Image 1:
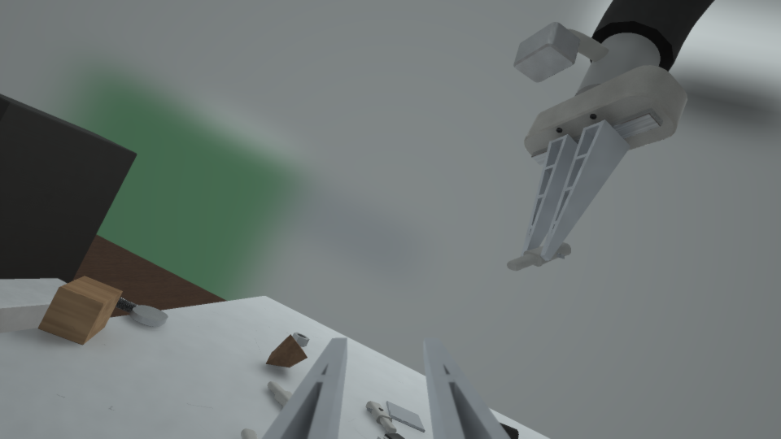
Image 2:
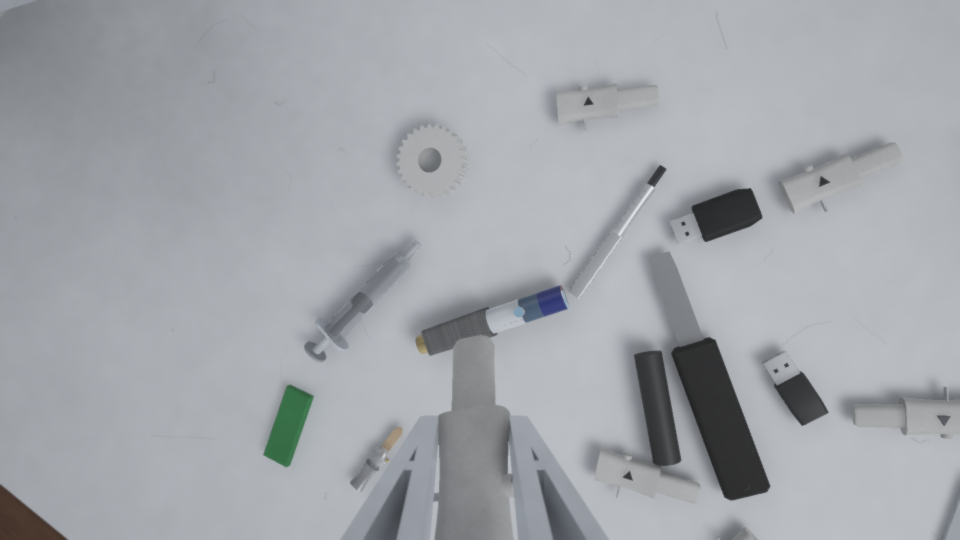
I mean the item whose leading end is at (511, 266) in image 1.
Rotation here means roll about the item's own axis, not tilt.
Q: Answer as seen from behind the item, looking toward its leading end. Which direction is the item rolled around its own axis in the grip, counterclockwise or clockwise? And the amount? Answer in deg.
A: counterclockwise, 21°
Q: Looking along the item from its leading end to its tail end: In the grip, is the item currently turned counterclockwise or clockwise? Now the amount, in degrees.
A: clockwise, 21°
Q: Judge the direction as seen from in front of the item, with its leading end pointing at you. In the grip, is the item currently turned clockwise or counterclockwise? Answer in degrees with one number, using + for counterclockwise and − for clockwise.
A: -21
